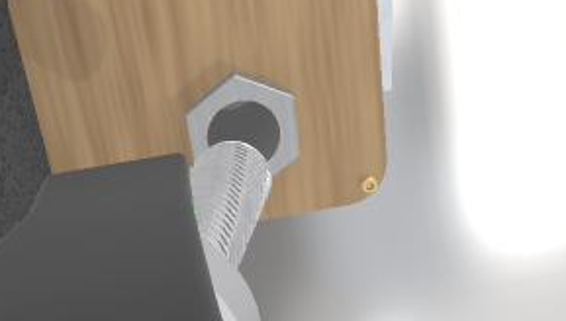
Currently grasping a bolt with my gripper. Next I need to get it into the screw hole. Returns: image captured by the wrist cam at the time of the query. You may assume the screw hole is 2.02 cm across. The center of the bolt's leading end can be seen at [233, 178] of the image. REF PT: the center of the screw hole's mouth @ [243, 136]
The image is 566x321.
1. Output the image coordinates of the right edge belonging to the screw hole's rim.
[279, 127]
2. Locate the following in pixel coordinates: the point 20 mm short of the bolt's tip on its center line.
[218, 203]
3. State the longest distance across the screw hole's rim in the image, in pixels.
74 px
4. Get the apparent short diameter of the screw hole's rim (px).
70 px
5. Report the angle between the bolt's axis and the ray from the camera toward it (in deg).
19 deg
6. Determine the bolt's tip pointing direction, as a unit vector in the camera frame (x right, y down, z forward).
[0.24, -0.43, 0.87]
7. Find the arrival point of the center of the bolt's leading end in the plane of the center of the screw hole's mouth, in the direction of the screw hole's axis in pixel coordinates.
[225, 140]
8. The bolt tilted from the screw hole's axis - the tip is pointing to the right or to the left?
right
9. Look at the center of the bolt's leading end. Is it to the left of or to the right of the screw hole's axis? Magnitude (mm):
left, 5.1 mm
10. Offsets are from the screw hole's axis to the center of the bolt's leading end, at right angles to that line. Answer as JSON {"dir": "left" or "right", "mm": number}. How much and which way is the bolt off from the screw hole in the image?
{"dir": "left", "mm": 5.1}
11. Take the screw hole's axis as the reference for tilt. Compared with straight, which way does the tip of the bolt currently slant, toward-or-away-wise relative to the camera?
Away from the camera
